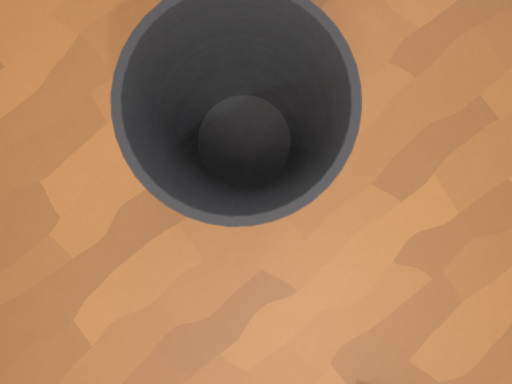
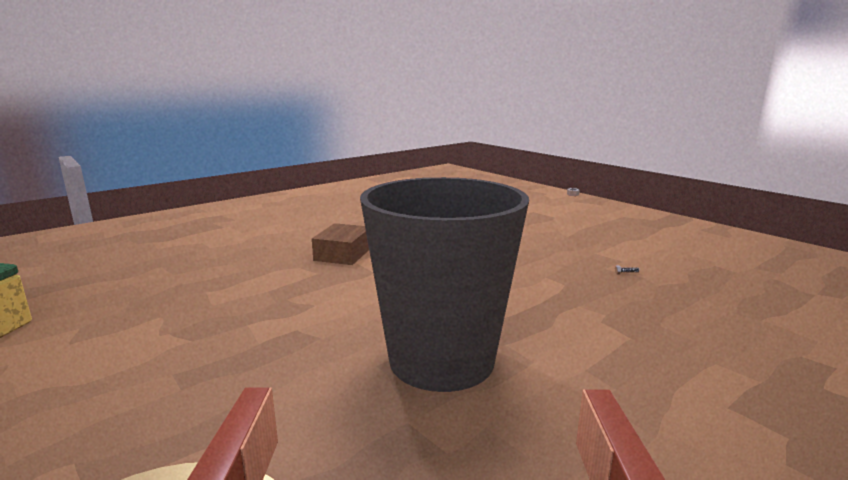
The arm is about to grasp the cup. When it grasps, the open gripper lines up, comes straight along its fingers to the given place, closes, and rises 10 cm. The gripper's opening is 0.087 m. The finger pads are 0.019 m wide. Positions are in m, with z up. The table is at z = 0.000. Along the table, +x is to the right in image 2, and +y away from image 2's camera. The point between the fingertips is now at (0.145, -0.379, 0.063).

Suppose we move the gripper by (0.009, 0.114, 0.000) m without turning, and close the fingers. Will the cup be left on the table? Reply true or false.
false

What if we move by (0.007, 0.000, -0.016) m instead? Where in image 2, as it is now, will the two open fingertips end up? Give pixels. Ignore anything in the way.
(302, 459) and (595, 461)

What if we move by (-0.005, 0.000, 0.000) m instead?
(256, 415) and (559, 417)

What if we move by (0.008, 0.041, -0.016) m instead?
(329, 379) and (563, 380)

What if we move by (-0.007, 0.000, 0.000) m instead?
(250, 415) and (554, 417)
